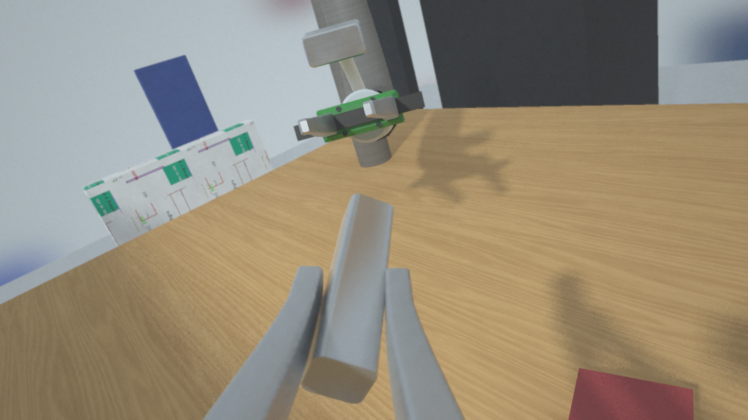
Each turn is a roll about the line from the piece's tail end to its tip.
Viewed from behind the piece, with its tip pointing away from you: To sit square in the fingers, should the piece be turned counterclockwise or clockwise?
Counterclockwise
